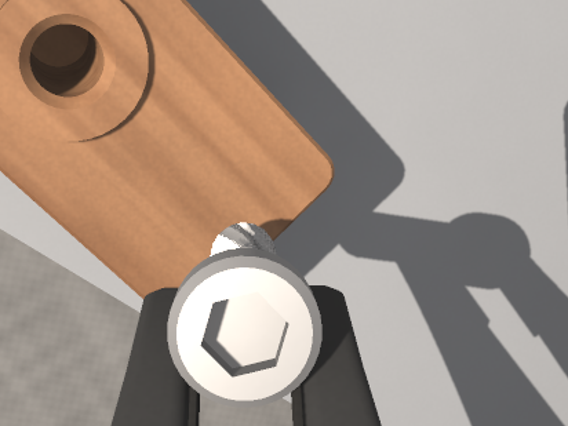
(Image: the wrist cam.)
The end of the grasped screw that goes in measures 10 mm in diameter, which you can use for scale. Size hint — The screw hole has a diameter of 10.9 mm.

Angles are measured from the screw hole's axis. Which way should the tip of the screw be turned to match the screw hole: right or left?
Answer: Left

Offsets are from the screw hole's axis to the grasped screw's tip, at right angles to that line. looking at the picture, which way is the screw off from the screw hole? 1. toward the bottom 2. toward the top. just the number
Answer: 1

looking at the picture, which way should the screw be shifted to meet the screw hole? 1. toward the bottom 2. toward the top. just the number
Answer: 2

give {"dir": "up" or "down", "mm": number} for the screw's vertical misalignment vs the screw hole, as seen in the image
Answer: {"dir": "down", "mm": 28.7}

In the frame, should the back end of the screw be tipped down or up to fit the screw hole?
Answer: down

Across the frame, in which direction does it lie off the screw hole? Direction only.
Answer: right

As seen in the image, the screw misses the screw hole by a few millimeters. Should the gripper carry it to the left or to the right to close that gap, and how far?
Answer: To the left, 24.2 mm

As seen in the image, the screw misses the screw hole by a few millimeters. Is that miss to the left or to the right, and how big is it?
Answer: To the right, 24.2 mm
